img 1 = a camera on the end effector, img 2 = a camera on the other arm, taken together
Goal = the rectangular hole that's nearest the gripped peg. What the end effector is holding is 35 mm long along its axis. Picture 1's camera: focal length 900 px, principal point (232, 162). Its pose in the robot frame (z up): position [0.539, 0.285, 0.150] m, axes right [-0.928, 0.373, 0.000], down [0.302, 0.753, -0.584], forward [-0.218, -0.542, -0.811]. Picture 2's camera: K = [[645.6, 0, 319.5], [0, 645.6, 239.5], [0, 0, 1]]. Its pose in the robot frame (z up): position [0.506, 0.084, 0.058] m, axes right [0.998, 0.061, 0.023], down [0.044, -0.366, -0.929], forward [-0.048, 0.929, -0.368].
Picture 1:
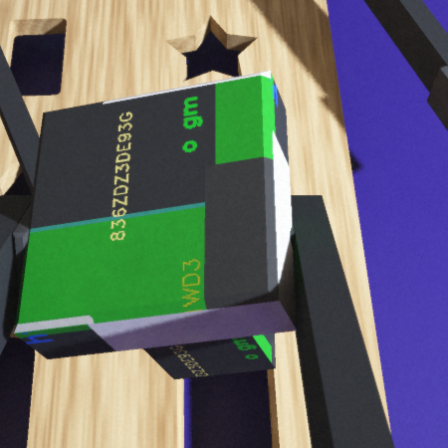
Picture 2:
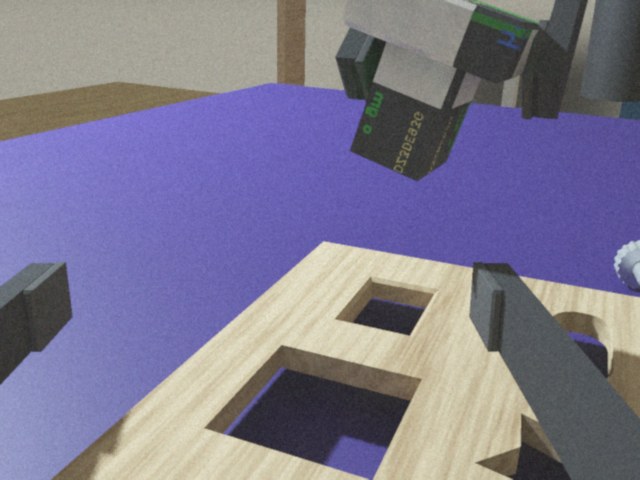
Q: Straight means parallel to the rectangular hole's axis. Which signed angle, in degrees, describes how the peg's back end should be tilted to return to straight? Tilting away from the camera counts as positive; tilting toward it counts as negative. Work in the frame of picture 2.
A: +2.1°

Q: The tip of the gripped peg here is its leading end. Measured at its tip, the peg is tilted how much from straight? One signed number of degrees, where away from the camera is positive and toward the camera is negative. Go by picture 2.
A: +2.1°

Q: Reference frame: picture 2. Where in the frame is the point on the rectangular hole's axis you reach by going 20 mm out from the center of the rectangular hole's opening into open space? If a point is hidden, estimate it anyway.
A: (395, 226)

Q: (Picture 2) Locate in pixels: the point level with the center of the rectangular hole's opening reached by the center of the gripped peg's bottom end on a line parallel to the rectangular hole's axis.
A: (390, 303)

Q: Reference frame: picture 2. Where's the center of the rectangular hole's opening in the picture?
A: (389, 303)

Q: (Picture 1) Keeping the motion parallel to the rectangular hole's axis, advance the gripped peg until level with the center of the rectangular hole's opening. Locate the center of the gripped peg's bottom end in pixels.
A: (225, 390)

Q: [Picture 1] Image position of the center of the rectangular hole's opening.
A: (226, 390)

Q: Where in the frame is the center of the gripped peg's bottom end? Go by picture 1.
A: (224, 301)

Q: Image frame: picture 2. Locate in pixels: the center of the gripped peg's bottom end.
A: (400, 156)

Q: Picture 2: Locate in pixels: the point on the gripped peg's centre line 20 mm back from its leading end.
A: (433, 69)

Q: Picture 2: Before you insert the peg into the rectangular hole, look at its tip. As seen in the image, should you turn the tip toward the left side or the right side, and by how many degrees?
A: The right side, 16.2 degrees

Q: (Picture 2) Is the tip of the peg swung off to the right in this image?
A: No.

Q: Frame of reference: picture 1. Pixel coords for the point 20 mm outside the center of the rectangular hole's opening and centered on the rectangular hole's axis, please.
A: (225, 345)

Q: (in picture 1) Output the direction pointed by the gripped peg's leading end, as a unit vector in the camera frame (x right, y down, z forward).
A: [0.28, 0.52, 0.81]

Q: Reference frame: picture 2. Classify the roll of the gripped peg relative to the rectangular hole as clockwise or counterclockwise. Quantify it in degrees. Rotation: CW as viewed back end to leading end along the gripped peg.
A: 2.6° clockwise

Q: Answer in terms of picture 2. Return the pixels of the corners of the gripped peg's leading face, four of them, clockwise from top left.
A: (349, 151), (386, 135), (446, 161), (417, 181)

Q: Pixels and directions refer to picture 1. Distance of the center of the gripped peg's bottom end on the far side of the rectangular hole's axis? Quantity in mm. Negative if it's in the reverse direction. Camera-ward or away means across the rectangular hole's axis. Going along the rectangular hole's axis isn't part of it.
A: 0.0
